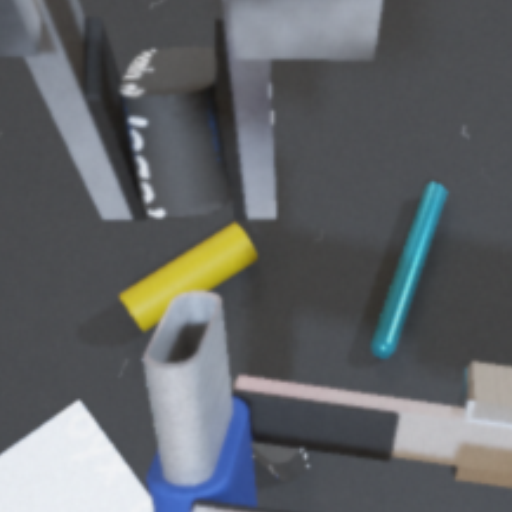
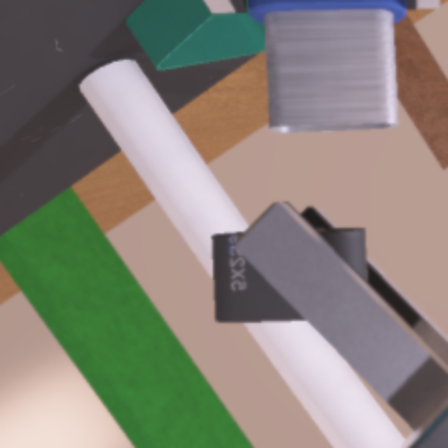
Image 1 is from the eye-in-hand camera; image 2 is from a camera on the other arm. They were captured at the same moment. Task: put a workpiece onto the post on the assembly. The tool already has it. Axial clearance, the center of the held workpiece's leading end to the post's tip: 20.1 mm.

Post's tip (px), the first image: (184, 327)
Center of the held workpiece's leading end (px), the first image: (192, 183)
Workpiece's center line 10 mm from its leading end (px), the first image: (180, 116)
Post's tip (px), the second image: (334, 127)
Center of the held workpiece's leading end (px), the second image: (289, 230)
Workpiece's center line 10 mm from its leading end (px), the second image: (291, 282)
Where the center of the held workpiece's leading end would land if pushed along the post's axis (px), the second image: (284, 128)
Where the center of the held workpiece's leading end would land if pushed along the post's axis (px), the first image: (205, 300)
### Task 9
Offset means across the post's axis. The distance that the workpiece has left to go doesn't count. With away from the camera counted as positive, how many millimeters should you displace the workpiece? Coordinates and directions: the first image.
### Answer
-8.7 mm
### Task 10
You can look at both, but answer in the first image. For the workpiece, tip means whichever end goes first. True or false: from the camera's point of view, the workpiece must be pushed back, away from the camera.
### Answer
False
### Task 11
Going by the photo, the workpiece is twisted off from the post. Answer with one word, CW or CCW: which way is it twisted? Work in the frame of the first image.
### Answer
CCW
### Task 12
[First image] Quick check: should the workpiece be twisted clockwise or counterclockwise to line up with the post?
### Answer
clockwise
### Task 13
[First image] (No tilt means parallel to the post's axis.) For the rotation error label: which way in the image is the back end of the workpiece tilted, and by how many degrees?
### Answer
Left, 3°
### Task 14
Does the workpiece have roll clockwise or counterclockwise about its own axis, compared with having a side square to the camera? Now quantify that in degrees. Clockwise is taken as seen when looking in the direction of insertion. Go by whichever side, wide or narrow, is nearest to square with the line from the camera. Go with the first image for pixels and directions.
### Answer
7° clockwise
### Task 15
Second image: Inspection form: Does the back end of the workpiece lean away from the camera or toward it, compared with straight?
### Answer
The back end leans 3° away from the camera.
